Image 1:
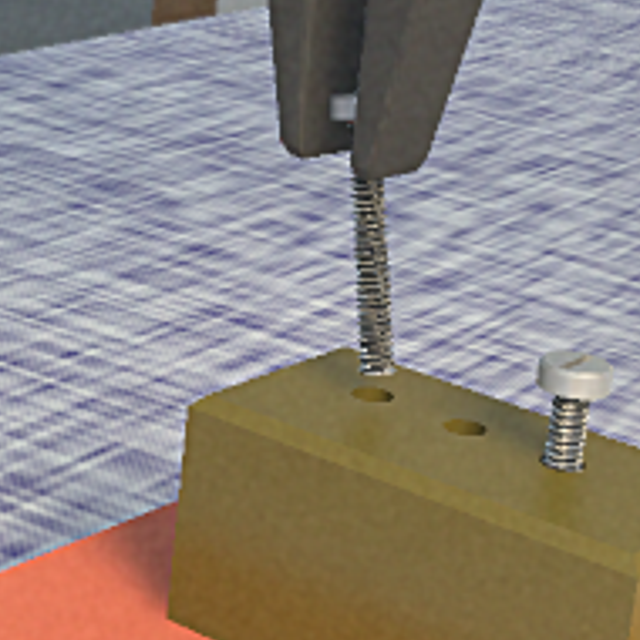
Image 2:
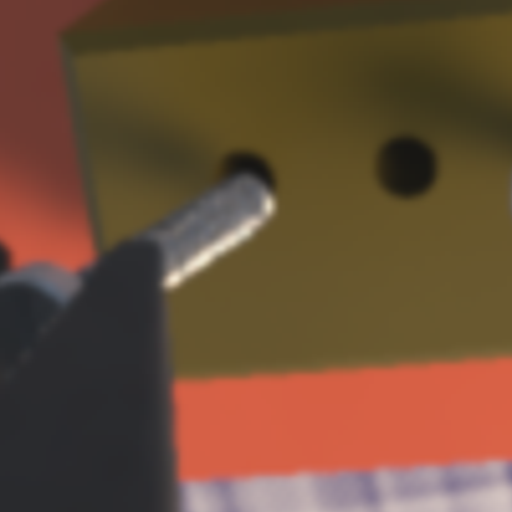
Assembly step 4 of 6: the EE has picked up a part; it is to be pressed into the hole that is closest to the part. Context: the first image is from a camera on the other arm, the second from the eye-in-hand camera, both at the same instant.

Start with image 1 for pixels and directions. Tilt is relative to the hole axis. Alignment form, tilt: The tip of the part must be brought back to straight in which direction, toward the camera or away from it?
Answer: The tip must be brought back 10° away from the camera.
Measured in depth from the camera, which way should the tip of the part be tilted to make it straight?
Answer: Away from the camera
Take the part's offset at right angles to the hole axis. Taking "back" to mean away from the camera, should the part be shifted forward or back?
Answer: back
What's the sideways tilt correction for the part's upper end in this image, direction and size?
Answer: Right, 9°
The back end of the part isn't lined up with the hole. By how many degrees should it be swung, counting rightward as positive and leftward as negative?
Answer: +9°
